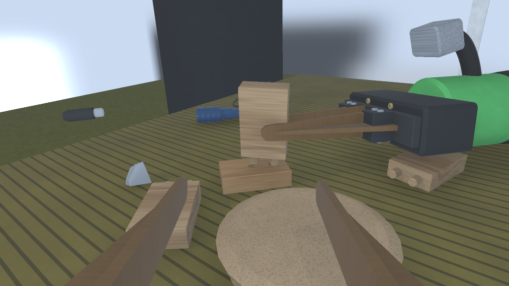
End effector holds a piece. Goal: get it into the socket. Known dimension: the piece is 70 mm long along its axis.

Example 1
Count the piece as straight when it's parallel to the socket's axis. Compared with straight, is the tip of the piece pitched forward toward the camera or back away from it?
The tip is pitched back away from the camera.
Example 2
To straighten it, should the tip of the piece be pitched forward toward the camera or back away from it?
The tip should be pitched forward toward the camera.
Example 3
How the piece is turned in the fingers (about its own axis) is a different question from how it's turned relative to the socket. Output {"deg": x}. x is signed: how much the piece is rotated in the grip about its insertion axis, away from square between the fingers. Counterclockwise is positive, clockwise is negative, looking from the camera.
{"deg": -21.5}
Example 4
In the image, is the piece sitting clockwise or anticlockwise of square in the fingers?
clockwise
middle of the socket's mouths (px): (263, 164)
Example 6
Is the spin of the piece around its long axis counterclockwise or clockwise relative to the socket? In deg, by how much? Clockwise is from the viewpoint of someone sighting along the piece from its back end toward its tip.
clockwise, 21.4°
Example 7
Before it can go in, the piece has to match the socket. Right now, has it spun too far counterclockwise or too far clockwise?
clockwise
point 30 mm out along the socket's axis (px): (262, 132)
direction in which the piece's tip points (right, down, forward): [0.02, 0.87, 0.49]
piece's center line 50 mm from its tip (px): (264, 109)
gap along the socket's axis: 2 mm
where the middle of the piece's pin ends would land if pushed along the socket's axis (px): (264, 165)
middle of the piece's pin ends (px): (264, 163)
